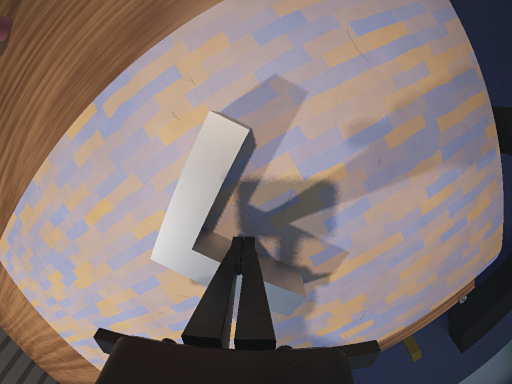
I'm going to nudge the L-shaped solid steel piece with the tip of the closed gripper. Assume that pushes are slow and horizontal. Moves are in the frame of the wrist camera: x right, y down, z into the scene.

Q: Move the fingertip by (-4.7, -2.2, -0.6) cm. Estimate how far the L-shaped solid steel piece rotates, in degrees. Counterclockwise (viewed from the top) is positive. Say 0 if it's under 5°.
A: 0

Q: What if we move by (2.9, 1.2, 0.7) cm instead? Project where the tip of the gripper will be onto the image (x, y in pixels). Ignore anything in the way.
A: (288, 257)

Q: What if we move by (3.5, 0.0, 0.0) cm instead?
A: (301, 241)
